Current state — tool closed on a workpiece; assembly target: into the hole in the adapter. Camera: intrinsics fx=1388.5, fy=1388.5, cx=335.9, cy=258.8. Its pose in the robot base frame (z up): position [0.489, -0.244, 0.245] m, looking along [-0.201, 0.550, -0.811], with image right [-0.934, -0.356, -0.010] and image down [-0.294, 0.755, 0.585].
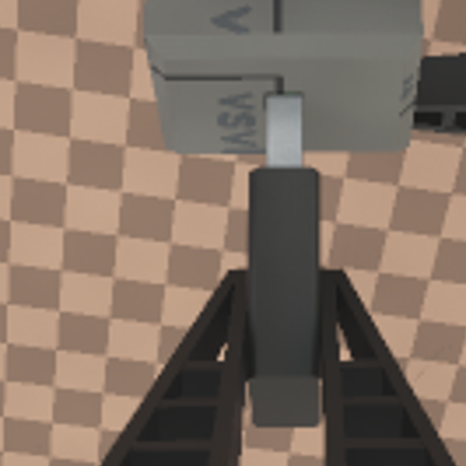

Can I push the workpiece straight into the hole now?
Yes. It's lined up and straight, so guide it straight in.
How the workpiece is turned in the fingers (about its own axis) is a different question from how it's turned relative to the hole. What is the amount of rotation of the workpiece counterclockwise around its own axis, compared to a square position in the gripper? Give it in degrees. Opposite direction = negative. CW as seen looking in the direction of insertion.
0
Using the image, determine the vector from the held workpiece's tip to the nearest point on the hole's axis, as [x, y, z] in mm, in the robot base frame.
[0.1, 0.1, 0.0]
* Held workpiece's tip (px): [285, 118]
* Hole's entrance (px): [284, 118]
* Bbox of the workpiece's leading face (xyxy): [266, 93, 303, 142]
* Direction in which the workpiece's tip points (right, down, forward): [-0.01, -0.90, 0.43]
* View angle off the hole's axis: 59°
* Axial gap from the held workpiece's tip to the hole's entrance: 0.0 cm
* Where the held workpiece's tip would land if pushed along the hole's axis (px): [285, 117]
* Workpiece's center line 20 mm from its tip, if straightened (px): [285, 258]
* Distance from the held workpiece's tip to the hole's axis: 0.0 cm
